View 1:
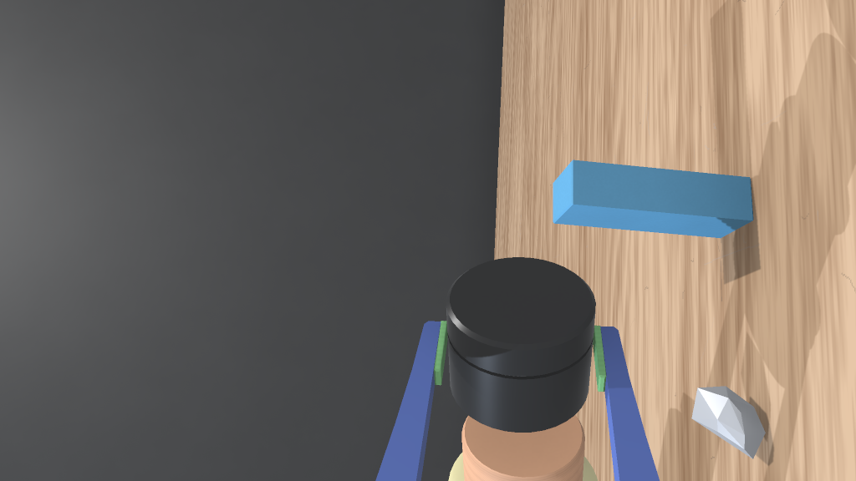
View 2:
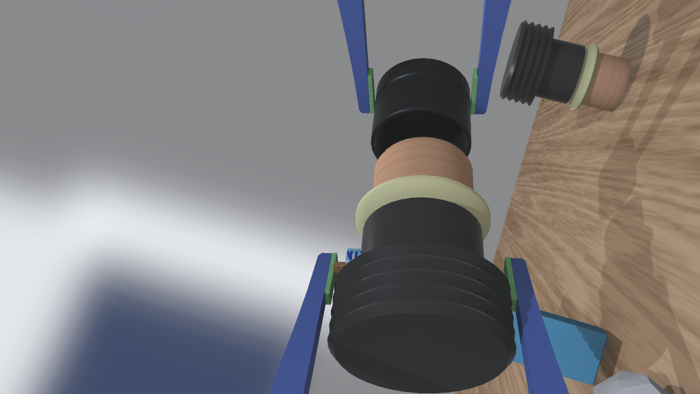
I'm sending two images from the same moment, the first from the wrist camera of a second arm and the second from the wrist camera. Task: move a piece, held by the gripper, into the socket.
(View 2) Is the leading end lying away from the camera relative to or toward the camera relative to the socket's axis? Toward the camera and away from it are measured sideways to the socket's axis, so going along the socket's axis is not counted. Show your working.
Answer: View 2: leading end at [423, 170], socket at [420, 145]
View 1: leading end at [522, 430], socket at [518, 381]
Let g be the gap along the axis, d the offset away from view 2's camera, and s the offset to the right in view 2
s ≈ 1.2 mm
In view 2 it looks 7.9 mm out along the axis: 0.71 g + 0.7 d = 7.9
In view 1 it looks 12.3 mm out along the axis: 0.72 g - 0.69 d - 0.01 s = 12.3
Solving: g = 14.2 mm, d = -3.1 mm
=> toward
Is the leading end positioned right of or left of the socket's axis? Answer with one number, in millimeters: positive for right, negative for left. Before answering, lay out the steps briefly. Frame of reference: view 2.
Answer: Leading end at [423, 170], socket at [420, 145]
Gap along the axis ≈ 14.1 mm
Pushed straight in, it lands at [424, 139]
Its miss has a component of 3.5 px right
Scale that way ≈ 2.97 px/mm
Offset = 3.5 / 2.97 = 1.2 mm
=> 1.2
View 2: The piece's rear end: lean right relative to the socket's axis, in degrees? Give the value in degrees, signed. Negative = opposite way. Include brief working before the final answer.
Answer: Leading end at [423, 170]
50 mm back along its center line: [420, 305]
If it were straight, that would be at [417, 306]
The difference has a component of 2.9 px right
At about 3.71 px/mm, that's 2.9 / 3.71 = 0.8 mm
Its rear end leans asin(0.8 / 50) = 1° that way, so its leading end points left
=> 1
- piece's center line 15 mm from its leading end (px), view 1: [522, 470]
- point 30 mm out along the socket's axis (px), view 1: [517, 462]
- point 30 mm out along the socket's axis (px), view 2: [417, 214]
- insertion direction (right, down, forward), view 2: [0.10, -0.77, 0.63]
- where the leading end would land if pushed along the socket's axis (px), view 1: [523, 390]
